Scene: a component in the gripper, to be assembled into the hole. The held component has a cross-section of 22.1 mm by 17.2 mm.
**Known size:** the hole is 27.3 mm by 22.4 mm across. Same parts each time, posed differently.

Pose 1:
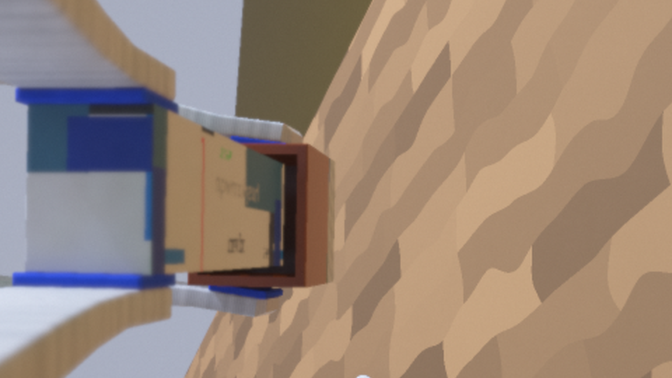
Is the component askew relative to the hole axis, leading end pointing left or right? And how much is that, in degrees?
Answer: 0.0 degrees
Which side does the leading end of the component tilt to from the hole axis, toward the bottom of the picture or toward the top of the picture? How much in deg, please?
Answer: 0.0 degrees
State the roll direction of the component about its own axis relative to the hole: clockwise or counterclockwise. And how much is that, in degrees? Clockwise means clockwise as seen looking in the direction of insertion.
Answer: 0.0 degrees
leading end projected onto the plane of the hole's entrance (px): [247, 214]

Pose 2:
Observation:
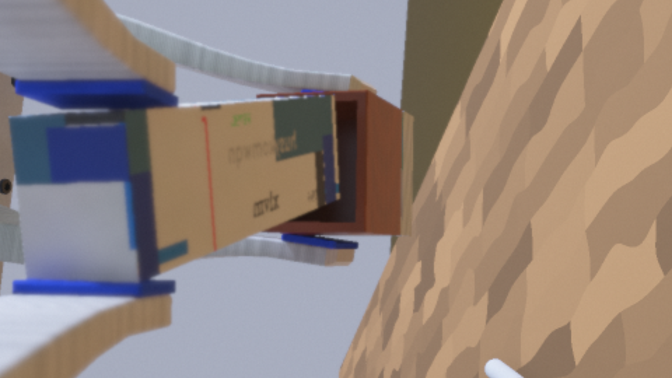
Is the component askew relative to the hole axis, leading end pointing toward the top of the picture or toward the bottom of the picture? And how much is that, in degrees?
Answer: up, 9.9 degrees
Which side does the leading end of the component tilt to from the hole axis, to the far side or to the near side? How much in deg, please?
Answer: far side, 3.3 degrees
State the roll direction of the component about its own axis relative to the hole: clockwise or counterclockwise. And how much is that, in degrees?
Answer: counterclockwise, 0.5 degrees
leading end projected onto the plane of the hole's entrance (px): [314, 153]

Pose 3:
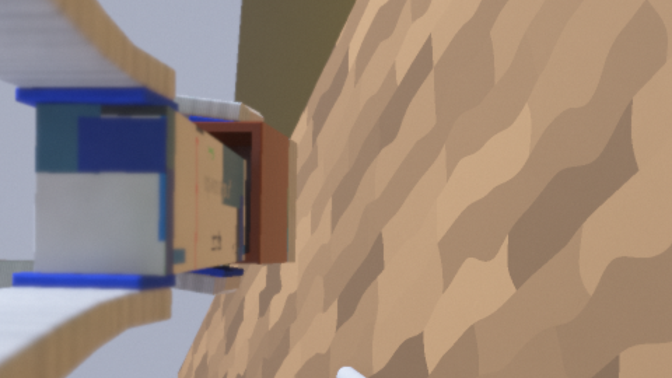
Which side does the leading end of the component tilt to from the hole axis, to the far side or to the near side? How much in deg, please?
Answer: far side, 6.8 degrees
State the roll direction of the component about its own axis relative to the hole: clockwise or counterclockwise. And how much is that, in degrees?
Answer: 0.0 degrees
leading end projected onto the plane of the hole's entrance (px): [210, 210]

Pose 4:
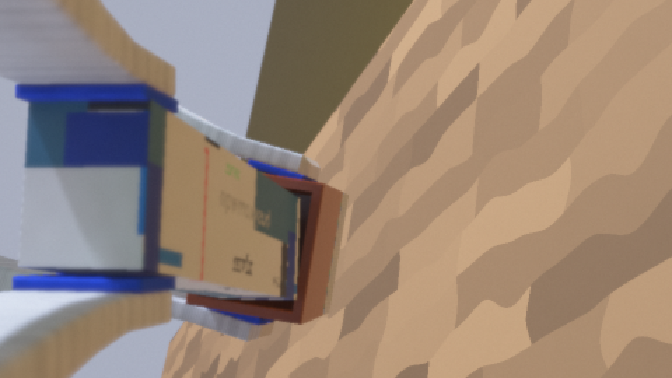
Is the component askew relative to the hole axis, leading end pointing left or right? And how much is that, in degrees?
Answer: right, 2.7 degrees
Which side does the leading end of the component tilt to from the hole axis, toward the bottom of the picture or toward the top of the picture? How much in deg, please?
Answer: down, 5.4 degrees
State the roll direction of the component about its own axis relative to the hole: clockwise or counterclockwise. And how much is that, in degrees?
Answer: counterclockwise, 8.5 degrees
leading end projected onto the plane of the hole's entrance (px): [263, 248]

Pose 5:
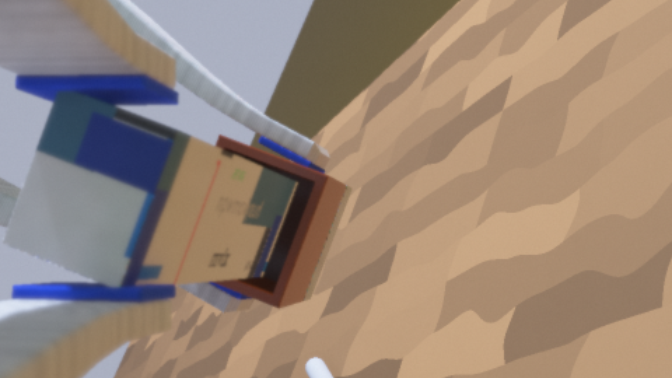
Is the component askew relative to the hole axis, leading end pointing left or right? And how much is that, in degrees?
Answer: left, 0.1 degrees
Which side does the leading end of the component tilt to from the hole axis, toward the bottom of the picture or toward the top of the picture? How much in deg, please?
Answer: down, 0.3 degrees
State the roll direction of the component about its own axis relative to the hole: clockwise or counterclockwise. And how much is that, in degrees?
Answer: 0.0 degrees
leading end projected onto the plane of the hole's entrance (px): [249, 216]
